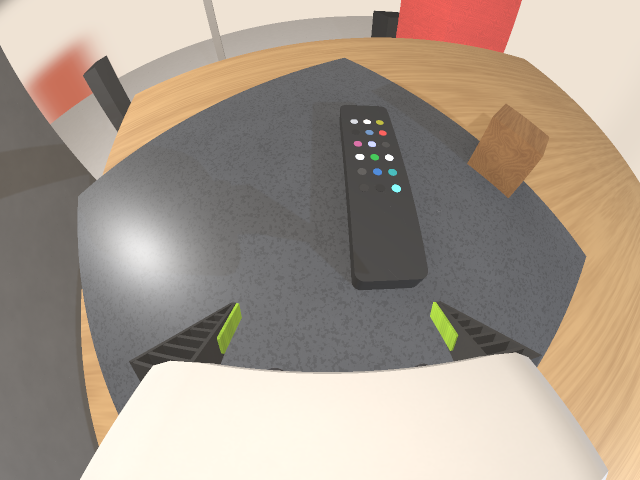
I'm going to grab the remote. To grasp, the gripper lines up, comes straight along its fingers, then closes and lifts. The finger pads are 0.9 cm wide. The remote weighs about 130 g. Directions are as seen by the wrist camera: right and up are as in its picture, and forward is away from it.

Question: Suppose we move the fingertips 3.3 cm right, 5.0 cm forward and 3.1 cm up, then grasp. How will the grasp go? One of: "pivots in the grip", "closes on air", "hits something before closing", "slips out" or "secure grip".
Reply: secure grip

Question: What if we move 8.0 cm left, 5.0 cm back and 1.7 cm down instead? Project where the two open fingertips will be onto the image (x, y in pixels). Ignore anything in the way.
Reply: (65, 351) and (240, 407)
